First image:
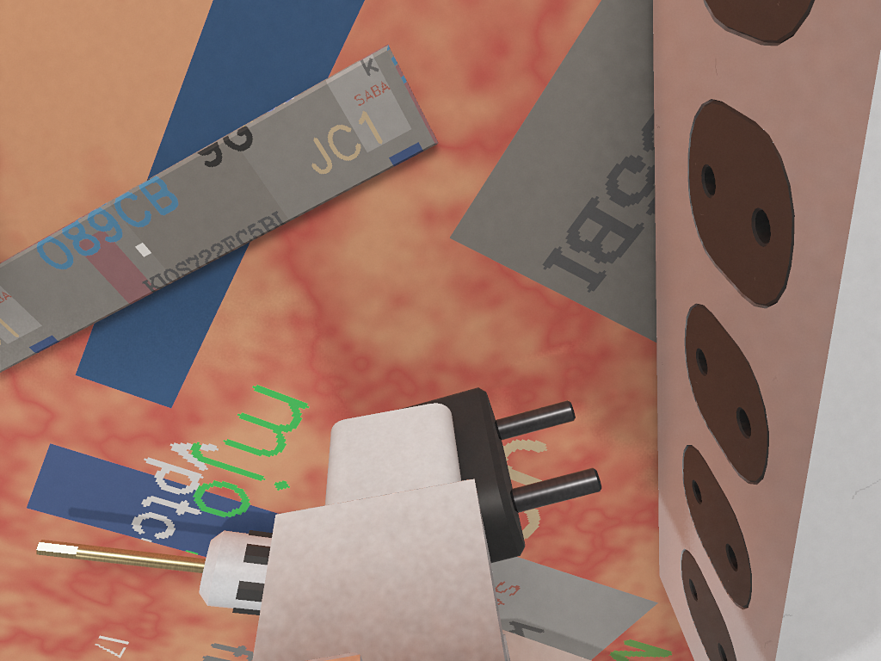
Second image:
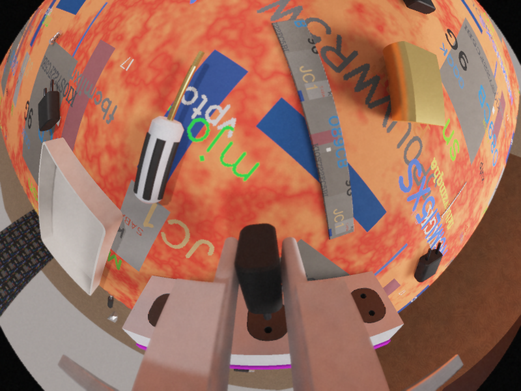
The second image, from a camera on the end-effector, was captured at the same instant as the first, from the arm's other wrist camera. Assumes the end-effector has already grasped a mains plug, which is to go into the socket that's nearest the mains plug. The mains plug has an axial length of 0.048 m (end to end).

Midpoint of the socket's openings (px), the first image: [721, 390]
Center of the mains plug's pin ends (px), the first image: [585, 442]
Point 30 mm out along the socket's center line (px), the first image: [571, 420]
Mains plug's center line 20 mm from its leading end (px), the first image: [484, 468]
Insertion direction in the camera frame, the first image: [0.98, -0.20, -0.04]
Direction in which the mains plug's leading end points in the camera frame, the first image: [0.96, -0.27, -0.09]
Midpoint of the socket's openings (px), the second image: [267, 319]
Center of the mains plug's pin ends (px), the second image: [267, 304]
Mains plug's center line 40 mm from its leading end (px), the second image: [259, 256]
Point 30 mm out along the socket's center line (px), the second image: [267, 295]
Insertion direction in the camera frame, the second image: [0.03, 0.93, 0.36]
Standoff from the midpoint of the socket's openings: 29 mm
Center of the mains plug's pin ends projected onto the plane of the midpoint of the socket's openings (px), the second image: [267, 325]
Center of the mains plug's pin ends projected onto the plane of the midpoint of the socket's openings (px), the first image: [735, 412]
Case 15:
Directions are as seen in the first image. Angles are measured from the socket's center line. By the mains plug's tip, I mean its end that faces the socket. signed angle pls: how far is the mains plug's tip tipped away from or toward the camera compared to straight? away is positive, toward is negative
-4°
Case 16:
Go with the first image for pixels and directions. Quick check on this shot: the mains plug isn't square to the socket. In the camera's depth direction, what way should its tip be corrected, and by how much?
Away from the camera, 4°
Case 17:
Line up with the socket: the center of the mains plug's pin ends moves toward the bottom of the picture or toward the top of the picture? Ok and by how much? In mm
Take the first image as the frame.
Up, 5 mm
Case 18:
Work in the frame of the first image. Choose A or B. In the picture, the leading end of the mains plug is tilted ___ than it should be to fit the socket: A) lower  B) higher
B
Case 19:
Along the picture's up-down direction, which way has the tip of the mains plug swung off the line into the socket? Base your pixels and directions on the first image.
Upward
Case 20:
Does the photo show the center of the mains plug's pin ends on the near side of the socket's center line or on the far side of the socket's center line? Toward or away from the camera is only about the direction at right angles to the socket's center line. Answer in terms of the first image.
Near side
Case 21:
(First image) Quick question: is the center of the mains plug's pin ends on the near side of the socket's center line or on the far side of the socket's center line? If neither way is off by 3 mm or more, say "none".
Near side
